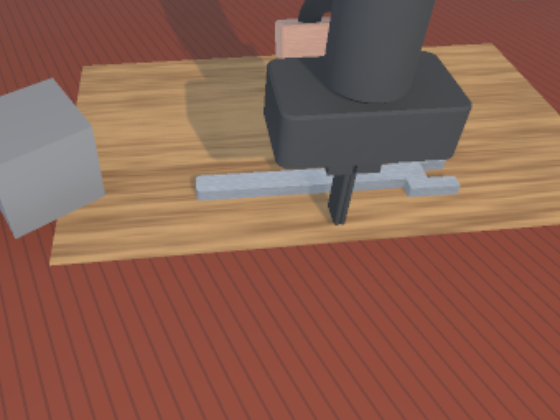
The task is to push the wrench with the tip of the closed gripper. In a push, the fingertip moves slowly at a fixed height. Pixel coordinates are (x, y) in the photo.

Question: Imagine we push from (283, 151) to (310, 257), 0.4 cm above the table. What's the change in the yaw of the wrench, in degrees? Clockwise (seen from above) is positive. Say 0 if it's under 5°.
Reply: -45
